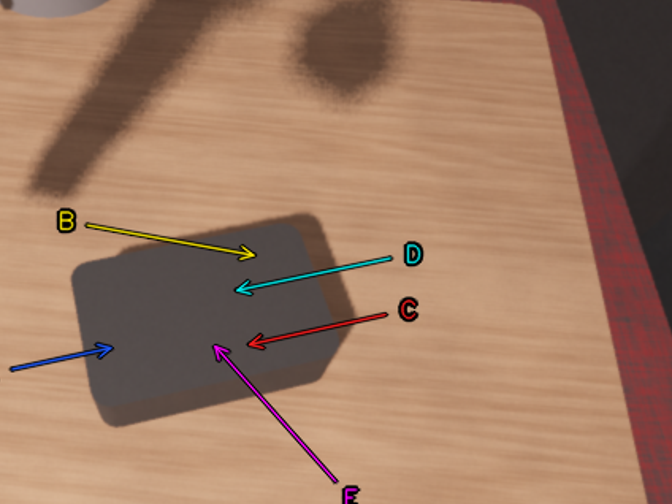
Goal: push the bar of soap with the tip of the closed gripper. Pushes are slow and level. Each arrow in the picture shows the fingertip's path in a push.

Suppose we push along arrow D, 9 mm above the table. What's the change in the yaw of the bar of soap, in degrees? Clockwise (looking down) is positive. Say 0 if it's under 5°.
-6
